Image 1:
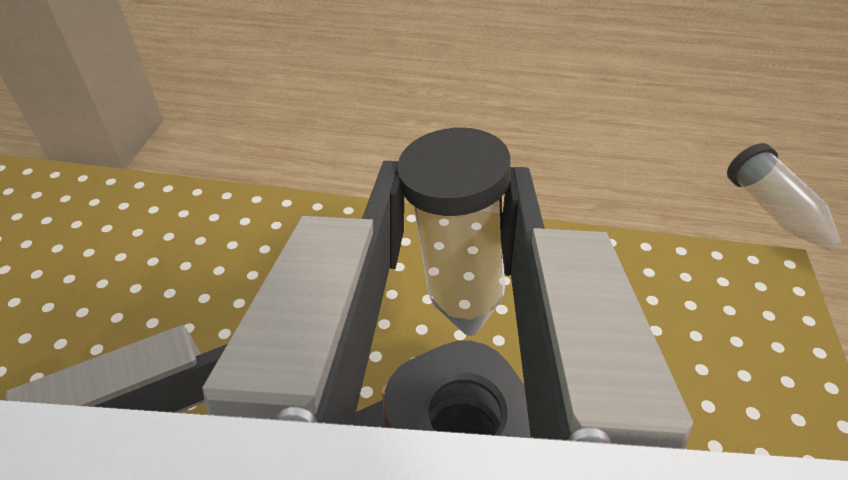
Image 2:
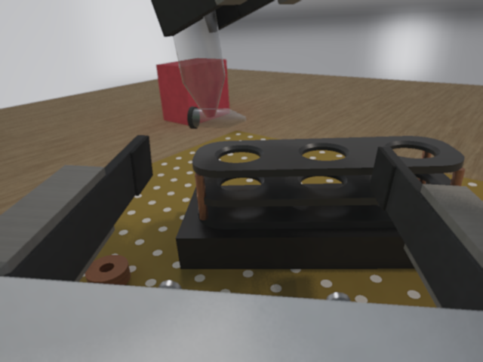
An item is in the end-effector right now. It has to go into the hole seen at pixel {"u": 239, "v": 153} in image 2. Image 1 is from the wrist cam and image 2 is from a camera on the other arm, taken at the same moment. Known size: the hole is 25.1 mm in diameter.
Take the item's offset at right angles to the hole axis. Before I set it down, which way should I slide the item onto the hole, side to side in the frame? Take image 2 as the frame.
Right
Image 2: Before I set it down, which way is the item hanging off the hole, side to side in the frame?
Left
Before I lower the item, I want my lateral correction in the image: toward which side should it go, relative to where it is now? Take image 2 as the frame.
The right.
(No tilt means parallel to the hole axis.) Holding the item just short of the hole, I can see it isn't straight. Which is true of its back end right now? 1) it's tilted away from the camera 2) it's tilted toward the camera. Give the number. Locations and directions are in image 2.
2
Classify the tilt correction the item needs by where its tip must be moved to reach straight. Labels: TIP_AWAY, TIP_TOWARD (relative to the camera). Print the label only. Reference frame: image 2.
TIP_TOWARD
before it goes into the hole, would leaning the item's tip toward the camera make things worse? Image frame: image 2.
no
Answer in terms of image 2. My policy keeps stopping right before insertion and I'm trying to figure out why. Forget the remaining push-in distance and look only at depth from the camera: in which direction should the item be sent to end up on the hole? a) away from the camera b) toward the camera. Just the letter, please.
b
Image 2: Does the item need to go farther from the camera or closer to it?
Closer to the camera, by 12.1 mm.
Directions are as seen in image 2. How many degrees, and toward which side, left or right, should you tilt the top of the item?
5 degrees, right
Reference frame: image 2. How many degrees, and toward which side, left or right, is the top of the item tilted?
5 degrees, left
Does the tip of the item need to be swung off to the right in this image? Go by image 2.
No.
